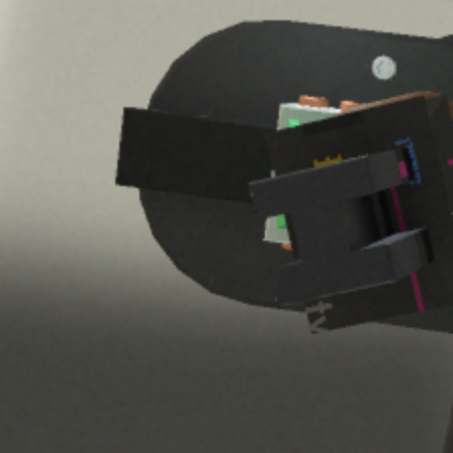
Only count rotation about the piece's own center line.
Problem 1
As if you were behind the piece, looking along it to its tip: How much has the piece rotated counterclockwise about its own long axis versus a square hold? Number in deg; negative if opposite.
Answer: -20
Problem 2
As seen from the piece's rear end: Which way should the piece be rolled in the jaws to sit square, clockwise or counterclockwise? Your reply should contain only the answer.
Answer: counterclockwise
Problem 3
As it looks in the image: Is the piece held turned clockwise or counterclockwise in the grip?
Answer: counterclockwise
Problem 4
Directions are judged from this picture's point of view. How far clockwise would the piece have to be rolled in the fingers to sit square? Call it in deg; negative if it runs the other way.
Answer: 20
